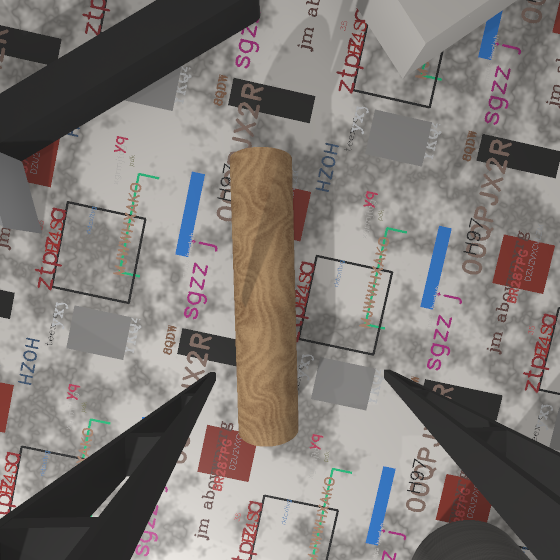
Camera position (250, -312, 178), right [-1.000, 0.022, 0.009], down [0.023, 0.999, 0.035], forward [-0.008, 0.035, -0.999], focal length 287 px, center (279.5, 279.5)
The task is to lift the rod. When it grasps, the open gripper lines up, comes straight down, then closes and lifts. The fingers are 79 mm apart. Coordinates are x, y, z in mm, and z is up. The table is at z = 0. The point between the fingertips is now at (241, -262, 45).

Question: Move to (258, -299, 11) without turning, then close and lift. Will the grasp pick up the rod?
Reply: Yes

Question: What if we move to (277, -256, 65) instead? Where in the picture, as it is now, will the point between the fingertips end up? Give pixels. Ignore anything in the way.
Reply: (213, 410)

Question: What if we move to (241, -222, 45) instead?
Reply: (301, 458)

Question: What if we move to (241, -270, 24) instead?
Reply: (296, 345)
